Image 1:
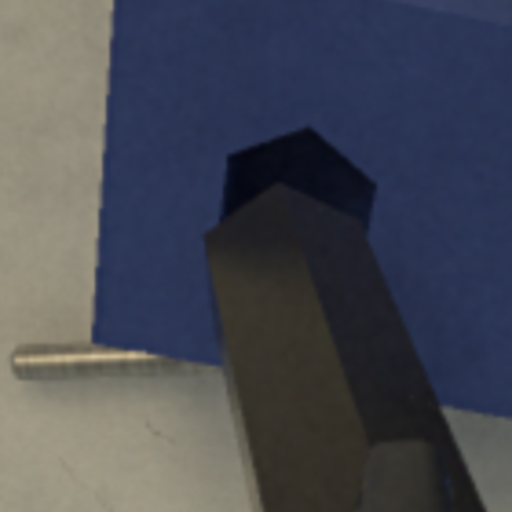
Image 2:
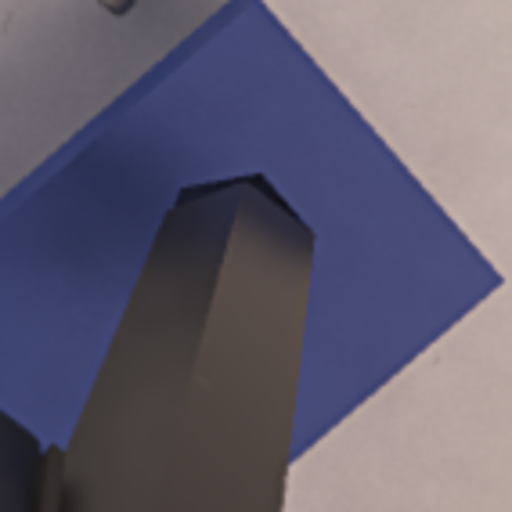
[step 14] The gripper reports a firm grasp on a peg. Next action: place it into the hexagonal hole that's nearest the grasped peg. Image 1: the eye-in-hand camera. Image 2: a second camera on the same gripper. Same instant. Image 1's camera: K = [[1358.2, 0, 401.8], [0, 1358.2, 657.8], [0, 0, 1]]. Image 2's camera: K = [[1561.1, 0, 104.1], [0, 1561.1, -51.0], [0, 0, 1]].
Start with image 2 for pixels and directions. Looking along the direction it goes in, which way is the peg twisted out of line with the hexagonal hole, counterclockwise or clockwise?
It's twisted 12° counterclockwise out of line.
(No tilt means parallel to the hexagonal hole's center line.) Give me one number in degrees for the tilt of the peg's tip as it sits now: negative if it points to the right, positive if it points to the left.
-9°
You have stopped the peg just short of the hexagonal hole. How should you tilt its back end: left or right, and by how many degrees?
Right, 9°
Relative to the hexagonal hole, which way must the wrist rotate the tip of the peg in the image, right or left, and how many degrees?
Left, 9 degrees
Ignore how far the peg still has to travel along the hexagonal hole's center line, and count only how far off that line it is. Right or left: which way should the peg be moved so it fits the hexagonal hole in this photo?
right
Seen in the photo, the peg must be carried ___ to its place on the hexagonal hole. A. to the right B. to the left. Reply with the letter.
A
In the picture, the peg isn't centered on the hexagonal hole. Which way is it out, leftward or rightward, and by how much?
Leftward, 0.7 mm
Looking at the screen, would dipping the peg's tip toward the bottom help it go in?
Yes
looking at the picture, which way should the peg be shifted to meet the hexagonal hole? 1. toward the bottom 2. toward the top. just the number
1
